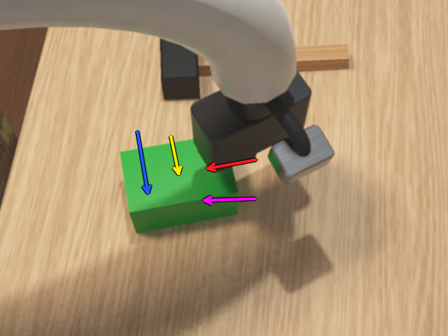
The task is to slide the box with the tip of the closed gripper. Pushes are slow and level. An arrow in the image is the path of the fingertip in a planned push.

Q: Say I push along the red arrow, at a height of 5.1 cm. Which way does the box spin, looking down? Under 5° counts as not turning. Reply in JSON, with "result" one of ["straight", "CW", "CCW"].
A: {"result": "straight"}
